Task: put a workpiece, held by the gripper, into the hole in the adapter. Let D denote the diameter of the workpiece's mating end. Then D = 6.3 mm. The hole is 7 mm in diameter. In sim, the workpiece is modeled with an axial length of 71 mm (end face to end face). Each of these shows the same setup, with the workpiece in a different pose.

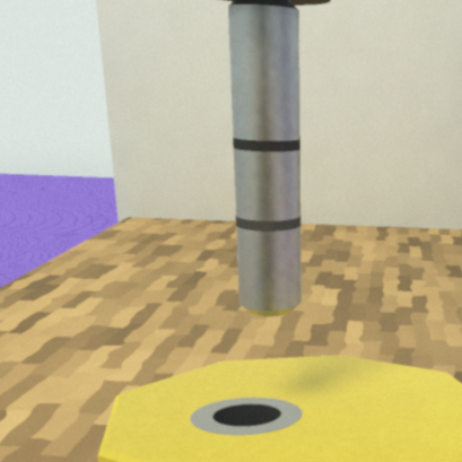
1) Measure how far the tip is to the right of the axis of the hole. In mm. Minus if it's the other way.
2.4
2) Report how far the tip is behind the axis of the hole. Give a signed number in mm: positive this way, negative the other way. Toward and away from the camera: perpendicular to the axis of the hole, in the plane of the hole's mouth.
0.8
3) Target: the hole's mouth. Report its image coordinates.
x=247, y=415

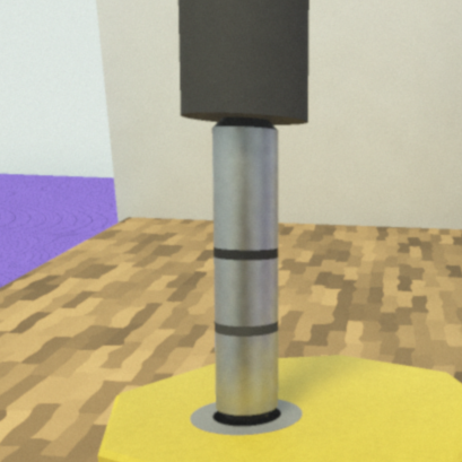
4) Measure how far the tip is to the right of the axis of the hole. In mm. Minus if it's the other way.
0.0
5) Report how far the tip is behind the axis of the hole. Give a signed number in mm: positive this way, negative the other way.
0.0
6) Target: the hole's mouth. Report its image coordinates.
x=247, y=415

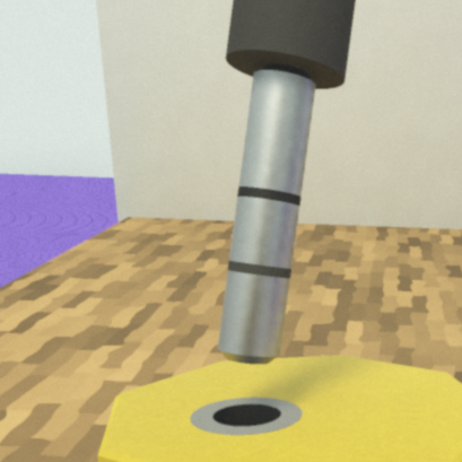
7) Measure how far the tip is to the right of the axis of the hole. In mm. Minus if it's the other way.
0.1
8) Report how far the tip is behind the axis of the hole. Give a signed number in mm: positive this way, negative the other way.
0.1
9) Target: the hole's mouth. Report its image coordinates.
x=247, y=415

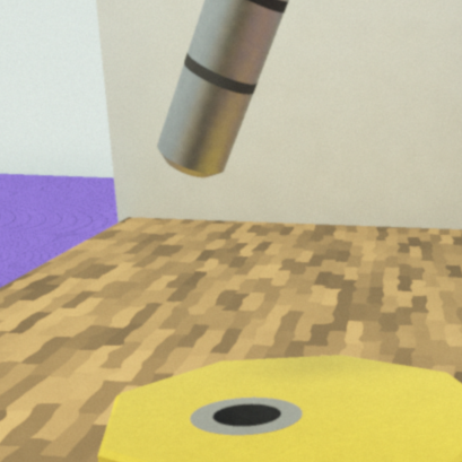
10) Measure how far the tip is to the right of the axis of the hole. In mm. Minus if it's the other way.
-5.3
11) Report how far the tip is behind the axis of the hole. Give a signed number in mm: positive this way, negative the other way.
-1.4
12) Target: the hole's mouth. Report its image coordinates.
x=247, y=415

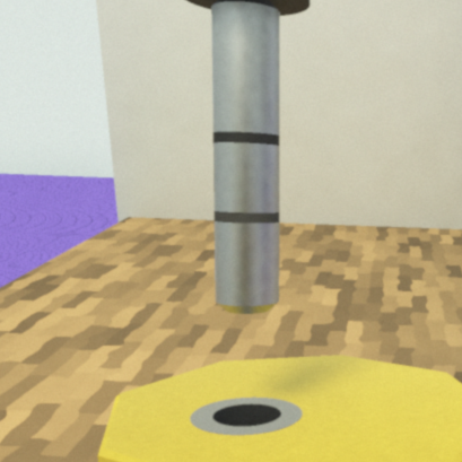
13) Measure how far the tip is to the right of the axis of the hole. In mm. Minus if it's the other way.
0.1
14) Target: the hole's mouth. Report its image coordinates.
x=247, y=415

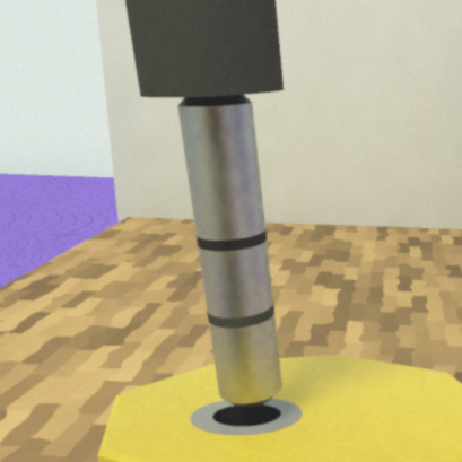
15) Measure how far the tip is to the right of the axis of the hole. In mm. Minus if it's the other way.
0.5
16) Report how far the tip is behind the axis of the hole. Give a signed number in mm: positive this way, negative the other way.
-1.1
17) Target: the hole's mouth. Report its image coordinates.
x=247, y=415

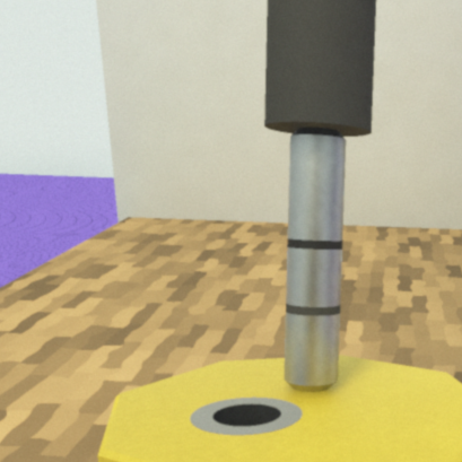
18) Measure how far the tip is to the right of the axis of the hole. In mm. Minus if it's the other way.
6.9
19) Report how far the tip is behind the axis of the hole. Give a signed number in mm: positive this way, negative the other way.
8.3
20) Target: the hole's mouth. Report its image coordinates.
x=247, y=415

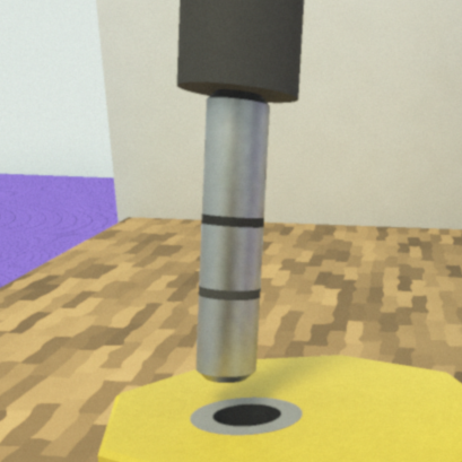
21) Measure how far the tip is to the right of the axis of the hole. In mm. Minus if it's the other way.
-2.2
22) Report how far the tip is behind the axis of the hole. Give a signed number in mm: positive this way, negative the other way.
3.7
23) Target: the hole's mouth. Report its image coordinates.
x=247, y=415
